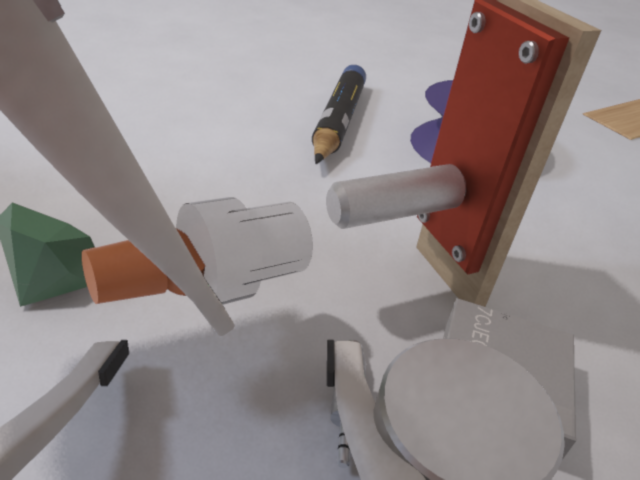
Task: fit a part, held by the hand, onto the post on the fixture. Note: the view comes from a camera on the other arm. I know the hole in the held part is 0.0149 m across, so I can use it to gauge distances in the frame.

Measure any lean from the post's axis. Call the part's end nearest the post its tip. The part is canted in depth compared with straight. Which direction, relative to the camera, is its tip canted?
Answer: Away from the camera

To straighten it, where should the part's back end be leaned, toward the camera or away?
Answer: It should be leaned away from the camera.

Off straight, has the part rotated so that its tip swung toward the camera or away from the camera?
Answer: Away from the camera

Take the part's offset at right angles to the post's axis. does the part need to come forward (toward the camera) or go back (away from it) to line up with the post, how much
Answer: forward, 4 mm

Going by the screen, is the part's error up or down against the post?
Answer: The error is down on the screen.

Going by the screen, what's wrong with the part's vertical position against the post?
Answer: It's low

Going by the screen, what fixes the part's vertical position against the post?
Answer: Bring it higher
